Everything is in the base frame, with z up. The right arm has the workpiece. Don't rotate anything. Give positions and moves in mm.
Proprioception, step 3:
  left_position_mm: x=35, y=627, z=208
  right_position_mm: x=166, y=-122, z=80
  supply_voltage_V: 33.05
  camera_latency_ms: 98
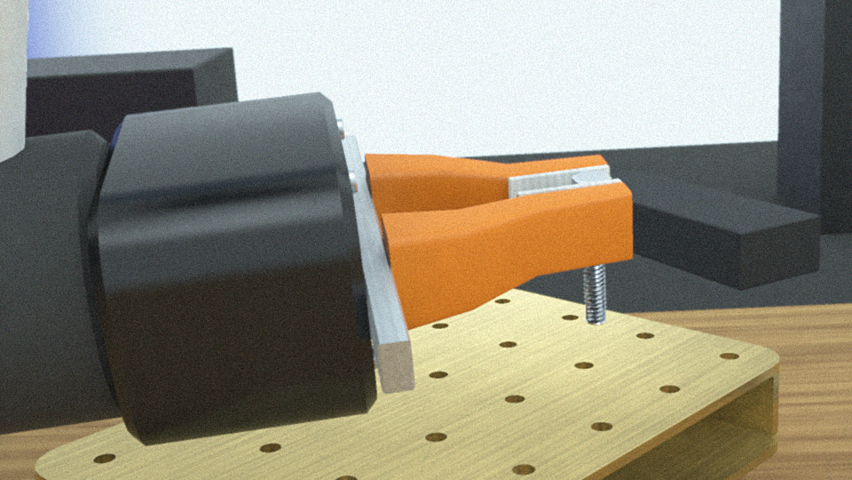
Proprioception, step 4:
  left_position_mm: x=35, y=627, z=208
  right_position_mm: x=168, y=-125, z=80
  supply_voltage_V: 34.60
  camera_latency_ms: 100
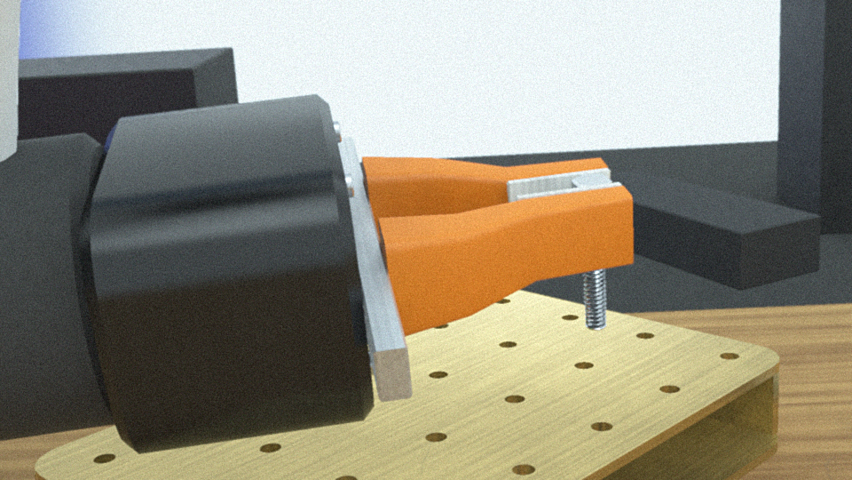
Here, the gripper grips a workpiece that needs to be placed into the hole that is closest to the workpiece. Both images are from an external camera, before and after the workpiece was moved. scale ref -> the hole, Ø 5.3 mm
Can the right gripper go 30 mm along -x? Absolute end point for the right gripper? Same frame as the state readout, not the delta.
x=138, y=-125, z=80
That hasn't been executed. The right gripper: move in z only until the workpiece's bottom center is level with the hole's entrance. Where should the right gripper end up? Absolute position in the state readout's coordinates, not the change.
x=168, y=-125, z=54
